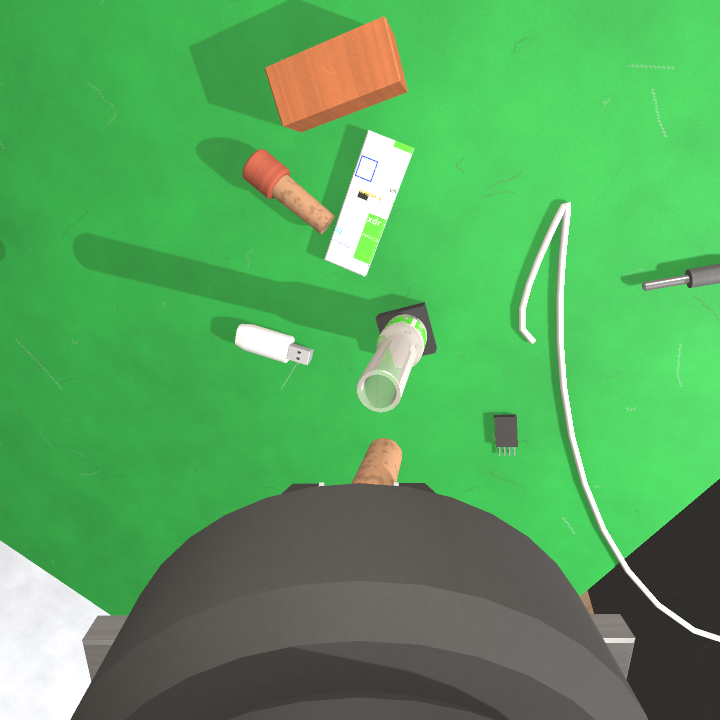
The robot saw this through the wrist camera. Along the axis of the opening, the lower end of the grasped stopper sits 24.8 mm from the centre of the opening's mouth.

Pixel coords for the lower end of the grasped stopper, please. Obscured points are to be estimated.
(385, 453)
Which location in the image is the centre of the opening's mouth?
(378, 391)
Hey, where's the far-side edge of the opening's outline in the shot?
(372, 406)
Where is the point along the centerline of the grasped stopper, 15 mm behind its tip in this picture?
(376, 479)
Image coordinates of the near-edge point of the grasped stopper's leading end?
(390, 439)
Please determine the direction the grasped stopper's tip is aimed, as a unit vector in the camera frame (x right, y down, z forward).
[0.22, -0.32, 0.92]
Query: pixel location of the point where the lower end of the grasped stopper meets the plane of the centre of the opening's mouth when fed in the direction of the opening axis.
(396, 419)
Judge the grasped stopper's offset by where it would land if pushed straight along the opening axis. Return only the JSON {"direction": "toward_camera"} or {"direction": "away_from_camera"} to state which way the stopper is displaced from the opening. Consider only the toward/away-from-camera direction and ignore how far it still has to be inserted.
{"direction": "away_from_camera"}
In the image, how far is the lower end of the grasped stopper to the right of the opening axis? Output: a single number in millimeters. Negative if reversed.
9.8
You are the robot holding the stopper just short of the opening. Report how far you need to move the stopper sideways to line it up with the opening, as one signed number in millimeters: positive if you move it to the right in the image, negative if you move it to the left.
-9.8 mm
